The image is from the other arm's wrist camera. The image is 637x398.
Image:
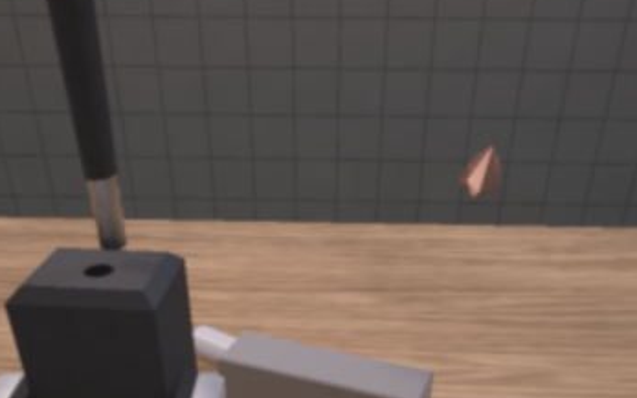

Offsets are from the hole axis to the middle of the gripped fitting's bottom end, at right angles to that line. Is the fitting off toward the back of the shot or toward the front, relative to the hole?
Toward the back

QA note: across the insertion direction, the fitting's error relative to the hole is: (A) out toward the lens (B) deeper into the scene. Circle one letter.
B

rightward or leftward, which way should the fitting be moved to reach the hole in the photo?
leftward

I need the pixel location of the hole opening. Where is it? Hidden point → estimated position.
[98, 270]

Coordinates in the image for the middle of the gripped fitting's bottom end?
[113, 245]

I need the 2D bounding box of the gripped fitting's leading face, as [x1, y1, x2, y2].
[99, 240, 127, 250]

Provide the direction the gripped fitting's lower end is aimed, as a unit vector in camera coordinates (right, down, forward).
[0.00, 0.83, 0.56]

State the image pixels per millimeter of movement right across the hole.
7.3

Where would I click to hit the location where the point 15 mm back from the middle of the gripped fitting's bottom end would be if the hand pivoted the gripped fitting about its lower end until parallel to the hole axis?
[95, 139]

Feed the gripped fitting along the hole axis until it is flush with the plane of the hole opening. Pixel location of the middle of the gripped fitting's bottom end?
[116, 262]
